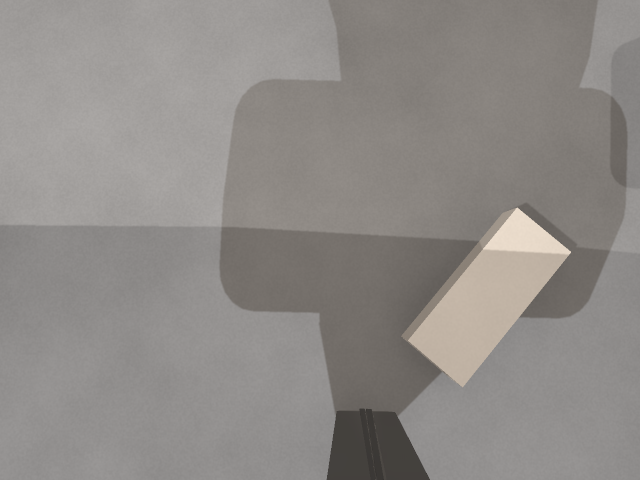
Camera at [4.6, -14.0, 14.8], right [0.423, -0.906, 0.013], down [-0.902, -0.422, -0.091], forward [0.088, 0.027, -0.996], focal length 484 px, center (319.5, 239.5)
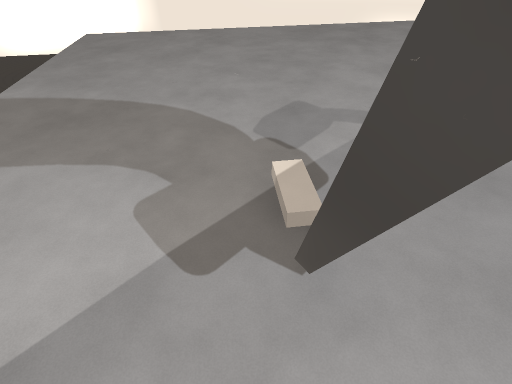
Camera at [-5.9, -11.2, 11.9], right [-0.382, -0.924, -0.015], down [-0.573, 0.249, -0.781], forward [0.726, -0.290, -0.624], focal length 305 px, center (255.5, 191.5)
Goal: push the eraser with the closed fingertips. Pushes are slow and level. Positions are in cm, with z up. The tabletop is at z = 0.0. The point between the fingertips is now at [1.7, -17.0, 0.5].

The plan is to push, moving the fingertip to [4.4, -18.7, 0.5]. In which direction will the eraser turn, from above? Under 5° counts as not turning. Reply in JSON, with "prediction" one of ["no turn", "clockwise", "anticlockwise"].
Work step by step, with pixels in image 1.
The push goes from [364, 422] to [455, 360].
In image 1, it goes mostly right.
The center of mass is at [483, 295].
The push's line passes below the center of mass.
Pushing right, below the center of mass, turns it counterclockwise.
Answer: {"prediction": "anticlockwise"}

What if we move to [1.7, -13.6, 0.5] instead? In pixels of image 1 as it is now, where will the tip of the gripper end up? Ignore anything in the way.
[257, 371]
